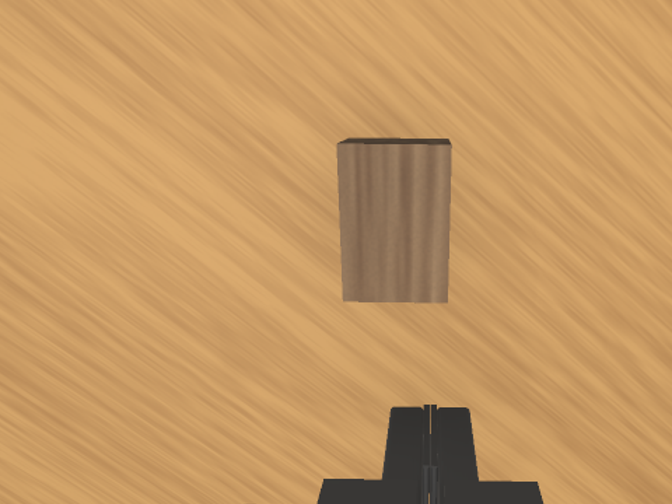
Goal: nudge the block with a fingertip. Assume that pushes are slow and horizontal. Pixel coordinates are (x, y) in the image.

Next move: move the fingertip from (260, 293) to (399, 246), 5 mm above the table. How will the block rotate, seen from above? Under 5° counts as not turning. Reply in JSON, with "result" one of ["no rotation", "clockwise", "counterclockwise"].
{"result": "counterclockwise"}
